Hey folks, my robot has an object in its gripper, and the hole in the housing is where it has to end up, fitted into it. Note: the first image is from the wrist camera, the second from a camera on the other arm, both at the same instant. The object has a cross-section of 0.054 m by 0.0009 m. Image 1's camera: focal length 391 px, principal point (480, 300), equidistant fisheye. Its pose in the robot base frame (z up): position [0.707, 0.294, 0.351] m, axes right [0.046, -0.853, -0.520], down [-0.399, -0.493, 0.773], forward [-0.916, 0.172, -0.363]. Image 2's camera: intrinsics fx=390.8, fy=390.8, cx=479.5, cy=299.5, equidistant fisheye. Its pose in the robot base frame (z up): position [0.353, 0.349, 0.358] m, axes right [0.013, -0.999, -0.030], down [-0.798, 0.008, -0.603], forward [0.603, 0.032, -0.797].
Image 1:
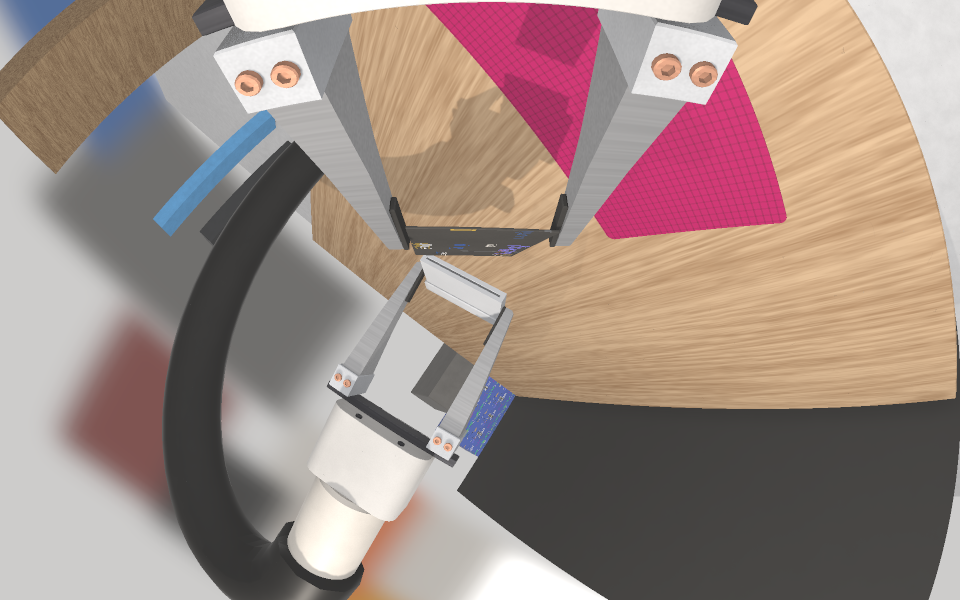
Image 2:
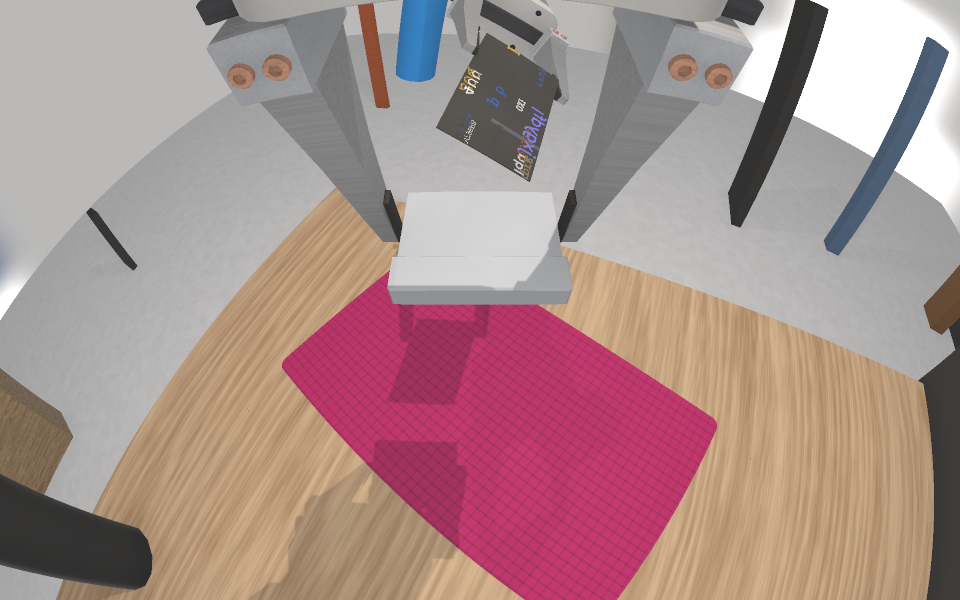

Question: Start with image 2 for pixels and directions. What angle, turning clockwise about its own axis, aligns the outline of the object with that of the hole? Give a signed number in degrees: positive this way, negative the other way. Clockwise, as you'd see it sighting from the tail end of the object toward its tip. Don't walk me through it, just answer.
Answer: 31

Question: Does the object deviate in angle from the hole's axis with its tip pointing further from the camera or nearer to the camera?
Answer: Further

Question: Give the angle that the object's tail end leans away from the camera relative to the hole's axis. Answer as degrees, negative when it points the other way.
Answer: -14

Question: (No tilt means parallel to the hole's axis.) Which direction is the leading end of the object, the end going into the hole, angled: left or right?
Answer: left

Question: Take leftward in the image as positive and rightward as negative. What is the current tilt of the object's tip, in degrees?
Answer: 17°

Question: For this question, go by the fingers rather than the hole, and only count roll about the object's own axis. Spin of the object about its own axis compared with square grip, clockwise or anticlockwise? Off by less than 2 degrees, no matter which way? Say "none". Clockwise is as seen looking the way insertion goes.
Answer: none

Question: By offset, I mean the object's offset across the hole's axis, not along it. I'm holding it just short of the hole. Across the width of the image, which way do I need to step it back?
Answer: To the left.

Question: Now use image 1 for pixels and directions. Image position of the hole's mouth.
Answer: (462, 276)

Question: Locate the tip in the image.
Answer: (463, 254)

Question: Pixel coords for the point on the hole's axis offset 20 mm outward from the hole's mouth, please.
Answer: (460, 263)

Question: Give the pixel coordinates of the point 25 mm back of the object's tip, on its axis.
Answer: (468, 249)

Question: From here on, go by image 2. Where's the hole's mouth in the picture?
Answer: (480, 197)

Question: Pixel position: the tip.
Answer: (484, 154)

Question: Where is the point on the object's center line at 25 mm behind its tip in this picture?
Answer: (498, 120)

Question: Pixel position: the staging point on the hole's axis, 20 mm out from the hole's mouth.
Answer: (480, 168)

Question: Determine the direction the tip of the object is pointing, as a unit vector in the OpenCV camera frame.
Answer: [-0.28, 0.91, -0.30]

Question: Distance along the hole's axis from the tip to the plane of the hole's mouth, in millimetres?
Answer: 32 mm

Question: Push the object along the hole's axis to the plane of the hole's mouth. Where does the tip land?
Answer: (485, 198)

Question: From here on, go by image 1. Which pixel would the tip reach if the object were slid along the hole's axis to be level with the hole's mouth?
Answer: (466, 277)
